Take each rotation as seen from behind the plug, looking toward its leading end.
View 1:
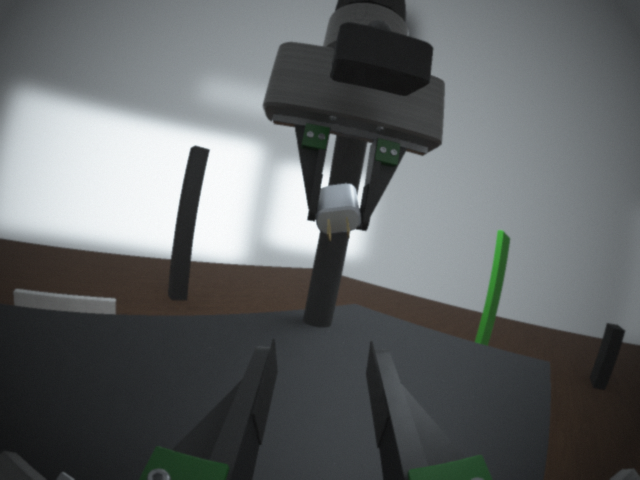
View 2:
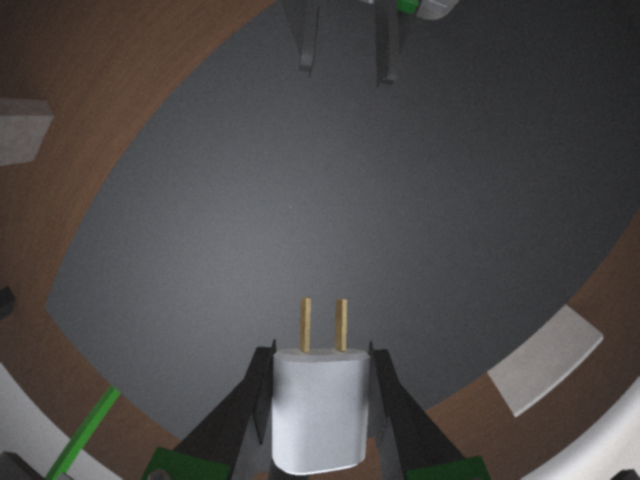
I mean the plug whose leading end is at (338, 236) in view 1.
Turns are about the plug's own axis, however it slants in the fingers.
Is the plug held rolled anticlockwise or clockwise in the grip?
Clockwise
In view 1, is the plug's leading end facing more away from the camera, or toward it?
Toward
